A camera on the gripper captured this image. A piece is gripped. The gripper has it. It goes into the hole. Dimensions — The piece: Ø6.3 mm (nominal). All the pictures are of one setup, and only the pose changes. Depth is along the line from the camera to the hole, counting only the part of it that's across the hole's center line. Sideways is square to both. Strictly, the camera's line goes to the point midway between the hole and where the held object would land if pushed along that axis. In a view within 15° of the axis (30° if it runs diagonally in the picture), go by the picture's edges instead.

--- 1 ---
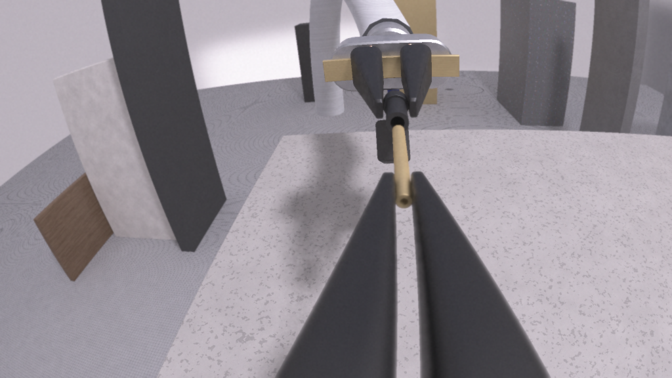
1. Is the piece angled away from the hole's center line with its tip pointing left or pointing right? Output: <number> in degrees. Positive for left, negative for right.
0
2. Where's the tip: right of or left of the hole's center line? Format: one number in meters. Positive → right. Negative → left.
0.000
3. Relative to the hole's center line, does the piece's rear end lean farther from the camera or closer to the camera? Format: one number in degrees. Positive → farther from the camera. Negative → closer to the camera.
0
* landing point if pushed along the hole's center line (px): [397, 123]

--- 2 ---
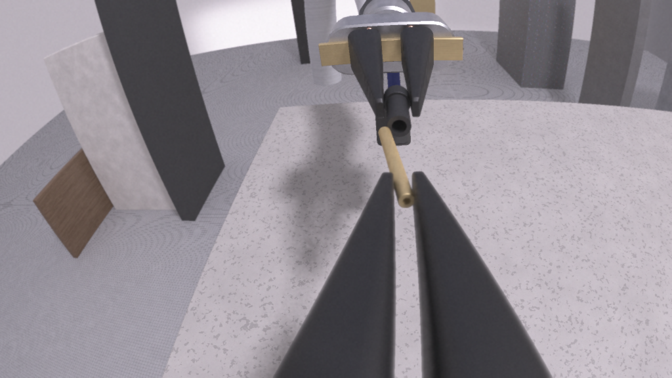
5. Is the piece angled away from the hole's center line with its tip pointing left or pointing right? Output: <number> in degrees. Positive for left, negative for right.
7
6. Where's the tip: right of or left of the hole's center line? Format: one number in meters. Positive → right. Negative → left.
-0.008
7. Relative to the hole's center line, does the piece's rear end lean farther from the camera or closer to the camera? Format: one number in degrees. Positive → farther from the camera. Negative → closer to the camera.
-7
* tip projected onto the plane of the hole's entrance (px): [384, 130]

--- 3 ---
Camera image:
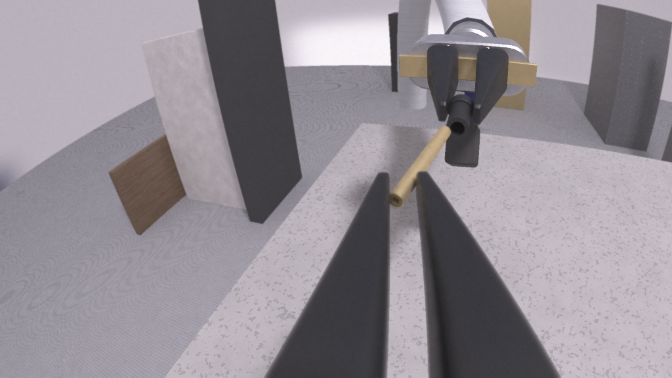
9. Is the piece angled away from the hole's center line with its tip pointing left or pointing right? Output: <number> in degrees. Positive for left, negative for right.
-9
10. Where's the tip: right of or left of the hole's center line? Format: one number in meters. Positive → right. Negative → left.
-0.006
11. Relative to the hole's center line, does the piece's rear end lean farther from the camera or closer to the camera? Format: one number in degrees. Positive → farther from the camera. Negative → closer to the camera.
2
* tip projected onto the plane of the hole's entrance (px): [447, 123]

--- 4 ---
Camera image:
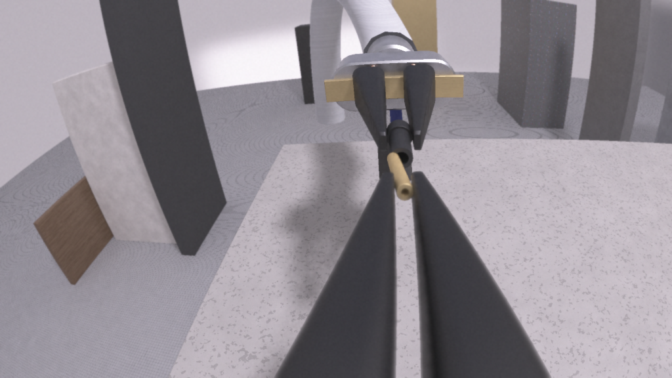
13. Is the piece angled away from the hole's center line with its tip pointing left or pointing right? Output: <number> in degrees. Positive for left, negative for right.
4
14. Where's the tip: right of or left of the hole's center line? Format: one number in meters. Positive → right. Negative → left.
-0.005
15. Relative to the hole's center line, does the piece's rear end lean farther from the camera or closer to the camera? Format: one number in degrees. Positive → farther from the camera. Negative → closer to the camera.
-17
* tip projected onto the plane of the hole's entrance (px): [392, 157]

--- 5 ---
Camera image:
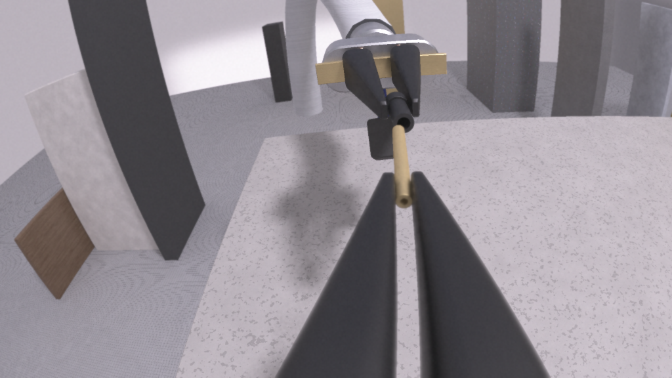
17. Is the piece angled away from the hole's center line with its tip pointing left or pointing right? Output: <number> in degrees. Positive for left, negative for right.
-5
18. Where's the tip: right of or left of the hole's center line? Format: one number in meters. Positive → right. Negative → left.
-0.004
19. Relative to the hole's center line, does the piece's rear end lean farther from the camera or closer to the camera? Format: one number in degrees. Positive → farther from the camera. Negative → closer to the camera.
-3
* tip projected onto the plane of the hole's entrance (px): [393, 115]

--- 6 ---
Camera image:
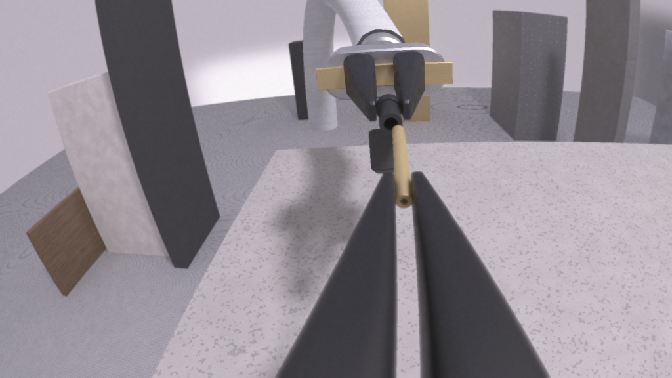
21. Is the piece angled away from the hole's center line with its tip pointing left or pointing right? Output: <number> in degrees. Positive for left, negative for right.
-2
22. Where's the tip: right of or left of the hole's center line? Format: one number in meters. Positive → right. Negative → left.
0.003
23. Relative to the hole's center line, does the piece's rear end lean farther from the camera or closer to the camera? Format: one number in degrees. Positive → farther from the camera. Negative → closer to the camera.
3
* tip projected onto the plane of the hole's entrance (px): [397, 125]

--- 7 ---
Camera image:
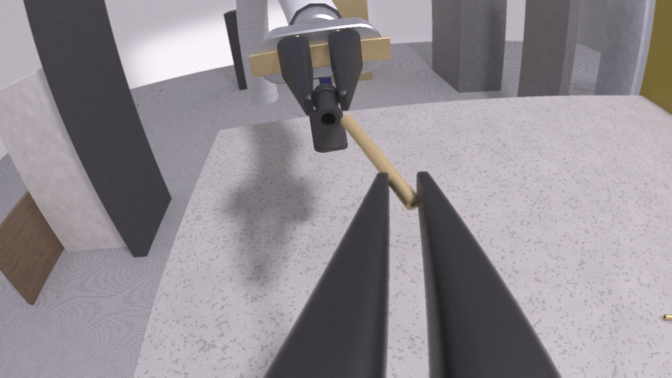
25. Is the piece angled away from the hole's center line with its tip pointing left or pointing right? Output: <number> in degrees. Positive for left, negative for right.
16
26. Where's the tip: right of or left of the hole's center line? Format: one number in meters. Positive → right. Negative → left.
0.009
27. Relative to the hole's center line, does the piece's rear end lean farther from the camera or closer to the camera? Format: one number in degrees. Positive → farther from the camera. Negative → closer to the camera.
8
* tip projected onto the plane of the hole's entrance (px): [344, 111]

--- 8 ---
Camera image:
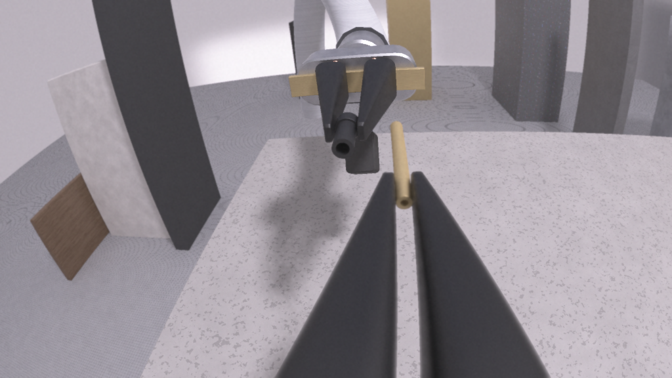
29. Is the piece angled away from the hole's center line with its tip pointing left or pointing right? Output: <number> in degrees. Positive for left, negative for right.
1
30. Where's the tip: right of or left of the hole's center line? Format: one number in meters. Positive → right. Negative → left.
0.028
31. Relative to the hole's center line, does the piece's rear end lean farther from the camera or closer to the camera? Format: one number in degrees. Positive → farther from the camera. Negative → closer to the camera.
2
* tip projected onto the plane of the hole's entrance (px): [395, 121]
